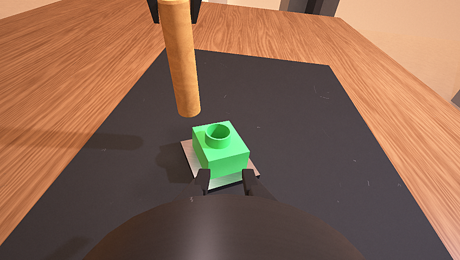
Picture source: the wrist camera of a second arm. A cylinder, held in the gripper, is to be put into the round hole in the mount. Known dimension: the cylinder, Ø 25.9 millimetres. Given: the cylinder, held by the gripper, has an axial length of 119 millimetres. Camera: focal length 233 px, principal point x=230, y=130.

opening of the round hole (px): x=218, y=131
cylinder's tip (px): x=189, y=111
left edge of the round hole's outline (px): x=206, y=130
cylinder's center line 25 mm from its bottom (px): x=186, y=93
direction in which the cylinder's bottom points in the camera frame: [0.00, 0.73, 0.69]
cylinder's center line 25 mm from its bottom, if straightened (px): x=189, y=92
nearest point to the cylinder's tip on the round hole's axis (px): x=218, y=125
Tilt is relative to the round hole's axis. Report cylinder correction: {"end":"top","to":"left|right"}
{"end":"top","to":"right"}
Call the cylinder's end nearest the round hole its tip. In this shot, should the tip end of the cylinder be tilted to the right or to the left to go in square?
It should be tilted to the left.
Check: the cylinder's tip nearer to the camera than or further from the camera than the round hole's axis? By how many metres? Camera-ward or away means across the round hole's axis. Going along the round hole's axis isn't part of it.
0.025 m further
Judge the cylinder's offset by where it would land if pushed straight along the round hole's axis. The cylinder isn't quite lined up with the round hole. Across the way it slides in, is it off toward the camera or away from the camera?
away
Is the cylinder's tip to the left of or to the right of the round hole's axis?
left
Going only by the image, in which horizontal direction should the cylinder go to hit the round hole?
Rightward
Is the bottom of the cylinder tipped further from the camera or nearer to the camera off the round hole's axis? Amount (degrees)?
4.0° further
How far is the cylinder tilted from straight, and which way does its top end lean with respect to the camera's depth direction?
4.0 degrees, top end toward the camera
